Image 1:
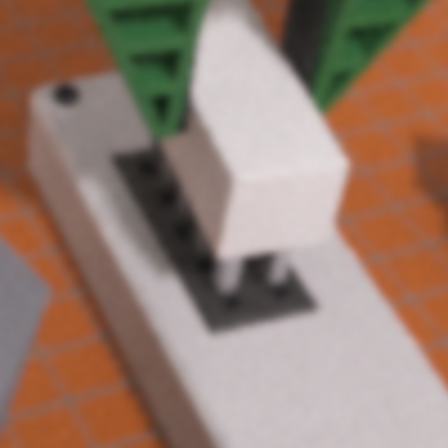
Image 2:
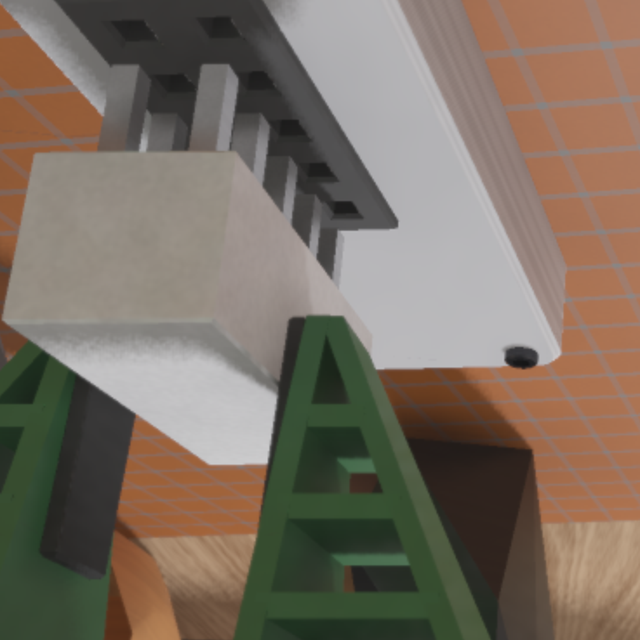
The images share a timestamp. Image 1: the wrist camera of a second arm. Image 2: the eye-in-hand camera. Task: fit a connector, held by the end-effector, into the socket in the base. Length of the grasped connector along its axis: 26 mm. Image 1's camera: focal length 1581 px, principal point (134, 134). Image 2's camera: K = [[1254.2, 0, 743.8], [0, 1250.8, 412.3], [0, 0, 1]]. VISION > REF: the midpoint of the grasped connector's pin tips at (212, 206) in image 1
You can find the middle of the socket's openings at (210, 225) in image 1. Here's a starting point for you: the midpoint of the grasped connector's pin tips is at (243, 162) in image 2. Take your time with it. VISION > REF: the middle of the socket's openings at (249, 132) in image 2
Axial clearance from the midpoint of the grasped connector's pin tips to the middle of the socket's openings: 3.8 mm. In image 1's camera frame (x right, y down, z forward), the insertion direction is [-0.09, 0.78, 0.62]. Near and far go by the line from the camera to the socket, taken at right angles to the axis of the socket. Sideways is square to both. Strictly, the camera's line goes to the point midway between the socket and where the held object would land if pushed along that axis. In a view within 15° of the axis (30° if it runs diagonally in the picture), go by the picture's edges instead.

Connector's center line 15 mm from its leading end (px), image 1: (227, 135)
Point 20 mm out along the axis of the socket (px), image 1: (226, 126)
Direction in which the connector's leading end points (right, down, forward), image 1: [-0.11, 0.75, 0.66]
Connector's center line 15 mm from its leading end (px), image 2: (224, 296)
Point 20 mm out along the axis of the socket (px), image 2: (219, 305)
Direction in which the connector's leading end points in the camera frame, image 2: [-0.01, -0.95, 0.32]
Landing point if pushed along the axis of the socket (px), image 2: (248, 131)
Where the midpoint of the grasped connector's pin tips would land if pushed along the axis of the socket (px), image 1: (209, 224)

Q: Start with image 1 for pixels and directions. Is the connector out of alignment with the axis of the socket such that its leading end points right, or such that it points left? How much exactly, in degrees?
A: Left, 2°

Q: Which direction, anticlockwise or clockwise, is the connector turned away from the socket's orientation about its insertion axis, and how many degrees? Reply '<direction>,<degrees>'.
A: clockwise,3

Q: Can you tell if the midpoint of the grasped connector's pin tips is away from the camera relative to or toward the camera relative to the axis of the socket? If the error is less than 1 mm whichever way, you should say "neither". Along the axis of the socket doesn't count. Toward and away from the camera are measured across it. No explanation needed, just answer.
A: neither

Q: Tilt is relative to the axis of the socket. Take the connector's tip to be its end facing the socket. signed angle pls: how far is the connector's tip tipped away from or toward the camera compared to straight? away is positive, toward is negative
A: +2°

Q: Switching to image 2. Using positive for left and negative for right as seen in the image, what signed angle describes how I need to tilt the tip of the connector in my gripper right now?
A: -2°
